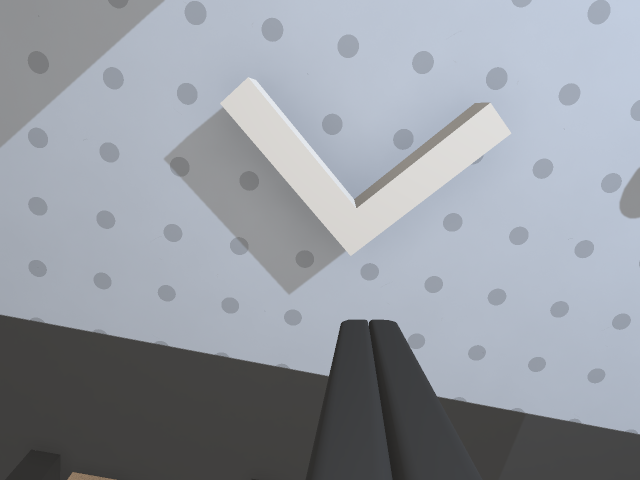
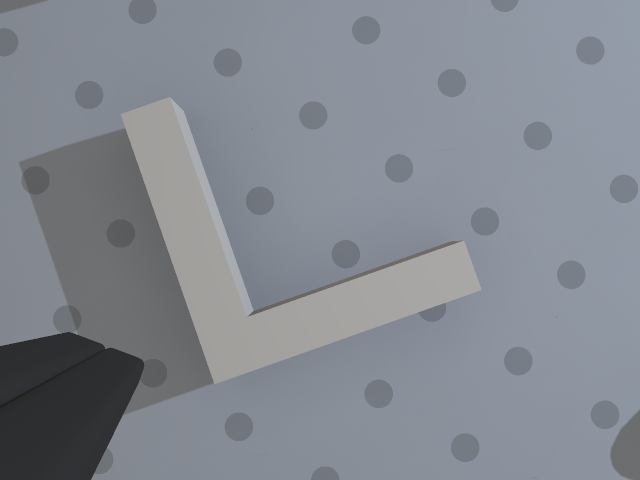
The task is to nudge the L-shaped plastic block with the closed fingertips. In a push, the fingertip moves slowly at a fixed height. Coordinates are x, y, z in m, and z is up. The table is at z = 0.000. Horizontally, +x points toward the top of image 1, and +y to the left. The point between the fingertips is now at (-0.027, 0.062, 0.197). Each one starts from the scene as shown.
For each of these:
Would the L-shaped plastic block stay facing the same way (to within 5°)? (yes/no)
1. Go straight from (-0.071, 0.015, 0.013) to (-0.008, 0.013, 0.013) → no
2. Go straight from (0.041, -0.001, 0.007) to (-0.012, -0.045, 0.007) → no
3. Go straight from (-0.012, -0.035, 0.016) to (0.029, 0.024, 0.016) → no
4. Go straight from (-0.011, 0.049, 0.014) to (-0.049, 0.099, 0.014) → yes
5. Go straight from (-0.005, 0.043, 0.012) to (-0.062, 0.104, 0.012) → yes
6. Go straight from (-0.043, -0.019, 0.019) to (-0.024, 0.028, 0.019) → yes
